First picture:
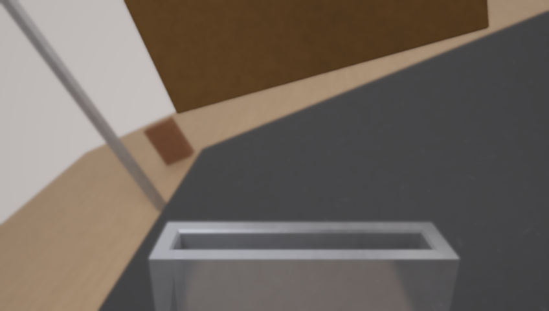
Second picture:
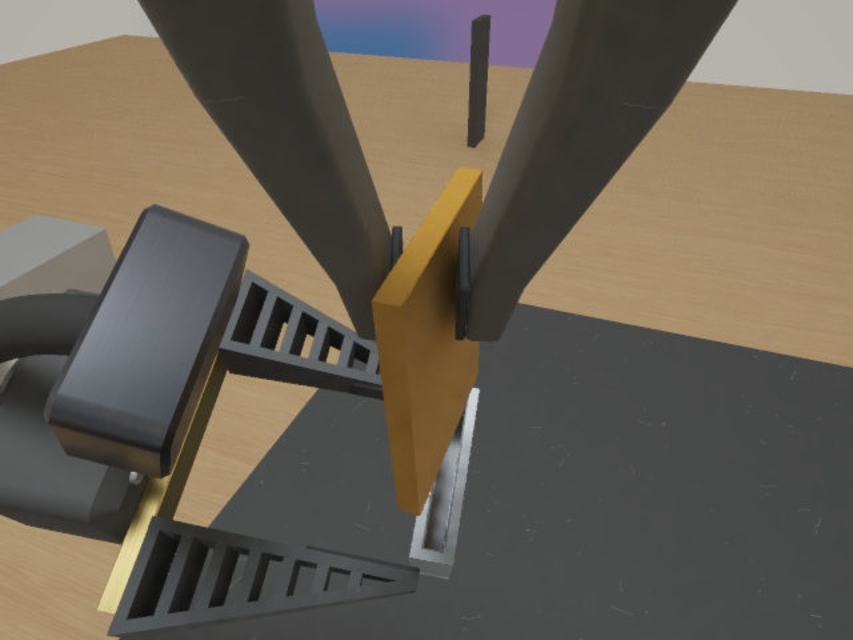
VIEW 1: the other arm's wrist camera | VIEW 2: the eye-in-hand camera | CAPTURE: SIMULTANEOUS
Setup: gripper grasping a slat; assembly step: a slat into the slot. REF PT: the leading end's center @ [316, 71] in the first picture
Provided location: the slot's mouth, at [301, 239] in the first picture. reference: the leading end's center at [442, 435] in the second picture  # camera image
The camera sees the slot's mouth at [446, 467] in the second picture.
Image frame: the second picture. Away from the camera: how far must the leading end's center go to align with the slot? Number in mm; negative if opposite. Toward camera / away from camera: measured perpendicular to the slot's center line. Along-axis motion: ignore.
+1.0
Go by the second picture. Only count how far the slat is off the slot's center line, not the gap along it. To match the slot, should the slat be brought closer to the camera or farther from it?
Farther
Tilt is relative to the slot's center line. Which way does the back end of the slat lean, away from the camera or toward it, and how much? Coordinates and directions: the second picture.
Away from the camera, 18.6 degrees.
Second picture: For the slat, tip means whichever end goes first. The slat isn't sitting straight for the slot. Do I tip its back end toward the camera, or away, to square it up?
Toward
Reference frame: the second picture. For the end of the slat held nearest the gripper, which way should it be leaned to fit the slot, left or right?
right
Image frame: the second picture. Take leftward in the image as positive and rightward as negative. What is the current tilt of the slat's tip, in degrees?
-5.5°
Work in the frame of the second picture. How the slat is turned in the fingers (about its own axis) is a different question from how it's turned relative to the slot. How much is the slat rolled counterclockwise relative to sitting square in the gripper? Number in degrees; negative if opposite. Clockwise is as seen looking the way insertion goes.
-19.2
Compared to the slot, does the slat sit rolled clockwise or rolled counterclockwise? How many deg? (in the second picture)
Clockwise, 9.5 degrees
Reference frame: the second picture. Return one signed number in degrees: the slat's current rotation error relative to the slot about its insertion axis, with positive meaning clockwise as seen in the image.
9.5
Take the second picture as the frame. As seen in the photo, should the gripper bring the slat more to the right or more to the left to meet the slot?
It should bring it more to the right.
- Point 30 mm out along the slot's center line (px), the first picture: [307, 54]
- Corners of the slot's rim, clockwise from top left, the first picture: [179, 230], [421, 230], [433, 248], [172, 248]
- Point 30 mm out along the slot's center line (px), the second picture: [452, 429]
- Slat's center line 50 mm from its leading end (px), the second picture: [435, 257]
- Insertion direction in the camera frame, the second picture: [-0.01, 0.49, 0.87]
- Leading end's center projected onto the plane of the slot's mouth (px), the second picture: [438, 470]
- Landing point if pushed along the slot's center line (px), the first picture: [309, 246]
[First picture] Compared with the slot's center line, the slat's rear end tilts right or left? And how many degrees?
Left, 17.5 degrees
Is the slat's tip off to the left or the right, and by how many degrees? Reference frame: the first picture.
The right, 17.5°
